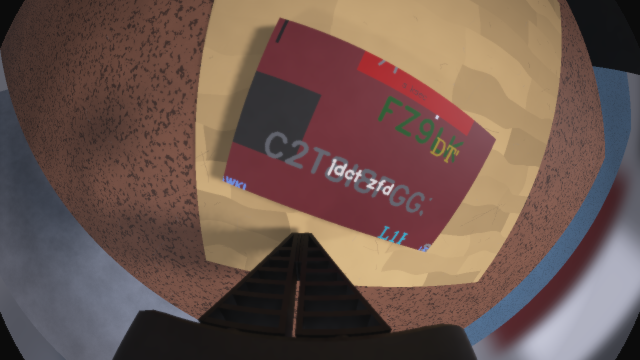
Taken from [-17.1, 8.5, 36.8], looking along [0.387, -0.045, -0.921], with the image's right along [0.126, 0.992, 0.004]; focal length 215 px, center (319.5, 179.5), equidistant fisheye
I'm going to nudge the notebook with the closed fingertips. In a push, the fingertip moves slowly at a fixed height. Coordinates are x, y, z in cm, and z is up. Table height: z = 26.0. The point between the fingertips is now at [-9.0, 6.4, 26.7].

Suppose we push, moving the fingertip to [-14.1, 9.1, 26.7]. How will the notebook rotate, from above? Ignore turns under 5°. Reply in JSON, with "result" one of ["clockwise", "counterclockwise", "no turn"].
{"result": "clockwise"}
